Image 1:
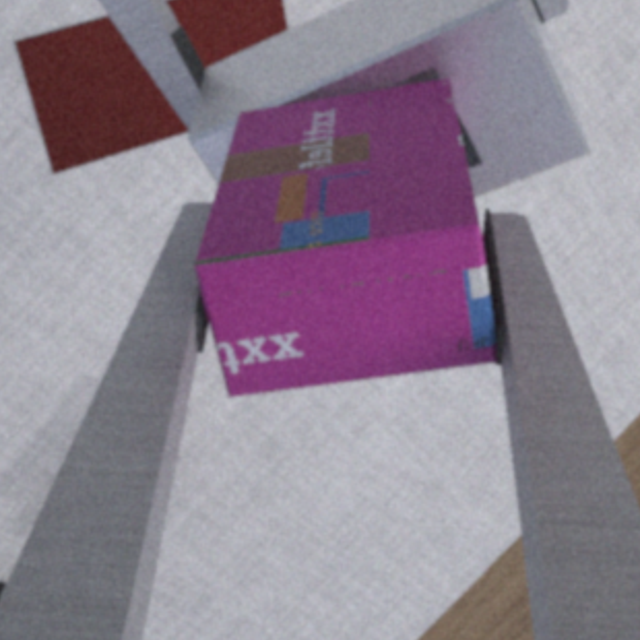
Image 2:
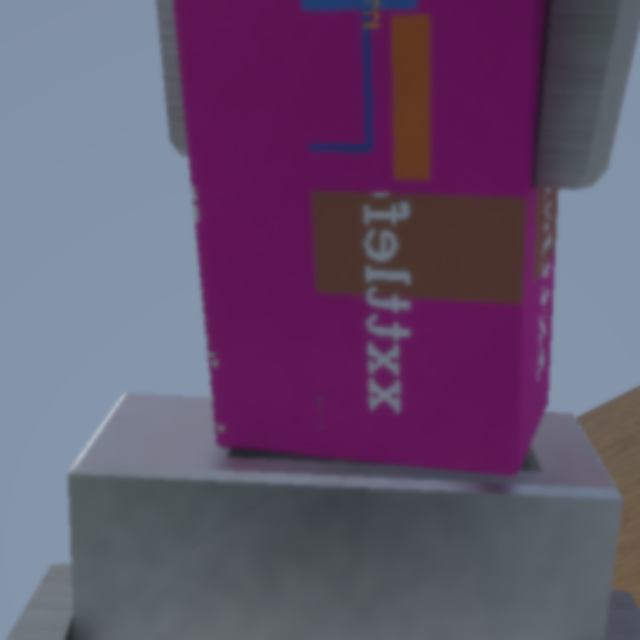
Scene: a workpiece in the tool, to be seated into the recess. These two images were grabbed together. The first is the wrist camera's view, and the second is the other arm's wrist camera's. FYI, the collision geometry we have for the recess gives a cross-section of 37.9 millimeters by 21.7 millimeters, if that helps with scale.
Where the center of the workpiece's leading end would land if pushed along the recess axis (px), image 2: (384, 446)
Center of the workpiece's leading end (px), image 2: (385, 428)

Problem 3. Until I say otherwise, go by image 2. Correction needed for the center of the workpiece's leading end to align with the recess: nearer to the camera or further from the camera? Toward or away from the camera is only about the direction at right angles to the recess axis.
Further

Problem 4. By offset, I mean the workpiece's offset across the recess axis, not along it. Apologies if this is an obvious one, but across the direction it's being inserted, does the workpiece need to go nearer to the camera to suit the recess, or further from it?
further

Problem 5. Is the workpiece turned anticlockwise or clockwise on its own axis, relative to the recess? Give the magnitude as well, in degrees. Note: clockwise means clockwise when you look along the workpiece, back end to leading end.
Clockwise, 17°
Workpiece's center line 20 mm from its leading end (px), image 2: (381, 270)
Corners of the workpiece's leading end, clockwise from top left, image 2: (278, 387), (542, 409), (512, 476), (223, 447)
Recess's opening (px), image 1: (362, 156)
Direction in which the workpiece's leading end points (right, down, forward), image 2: [0.06, 0.86, 0.50]
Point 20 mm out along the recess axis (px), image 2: (392, 280)

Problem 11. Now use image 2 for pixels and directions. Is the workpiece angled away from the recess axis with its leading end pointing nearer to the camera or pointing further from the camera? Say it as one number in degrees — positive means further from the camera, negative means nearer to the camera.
8

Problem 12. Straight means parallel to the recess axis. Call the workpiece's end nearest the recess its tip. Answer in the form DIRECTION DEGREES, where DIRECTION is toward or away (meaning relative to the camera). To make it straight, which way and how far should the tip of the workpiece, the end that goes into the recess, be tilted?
toward 8
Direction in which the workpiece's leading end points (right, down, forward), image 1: [0.05, -0.44, 0.90]

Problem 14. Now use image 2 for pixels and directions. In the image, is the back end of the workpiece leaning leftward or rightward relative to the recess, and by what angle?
Leftward, 4°

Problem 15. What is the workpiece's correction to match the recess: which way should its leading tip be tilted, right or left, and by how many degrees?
Left, 4 degrees
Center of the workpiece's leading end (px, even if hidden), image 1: (353, 148)

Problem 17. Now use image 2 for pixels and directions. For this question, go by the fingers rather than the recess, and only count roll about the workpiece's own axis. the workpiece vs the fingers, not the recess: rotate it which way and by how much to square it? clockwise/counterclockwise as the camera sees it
clockwise, 12°

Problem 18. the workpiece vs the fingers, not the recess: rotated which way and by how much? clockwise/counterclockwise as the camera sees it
counterclockwise, 12°

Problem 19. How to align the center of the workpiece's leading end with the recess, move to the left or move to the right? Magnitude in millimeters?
0 mm
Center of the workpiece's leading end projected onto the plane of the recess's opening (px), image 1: (353, 141)
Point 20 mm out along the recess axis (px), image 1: (361, 219)
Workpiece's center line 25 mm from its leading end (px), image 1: (351, 208)
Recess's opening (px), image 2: (382, 438)

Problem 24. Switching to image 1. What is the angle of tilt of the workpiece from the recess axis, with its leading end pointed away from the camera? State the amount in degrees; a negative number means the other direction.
9

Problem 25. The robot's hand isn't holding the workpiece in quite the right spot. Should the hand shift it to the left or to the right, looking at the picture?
It should shift it to the right.

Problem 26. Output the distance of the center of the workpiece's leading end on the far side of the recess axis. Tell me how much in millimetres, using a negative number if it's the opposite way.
-3
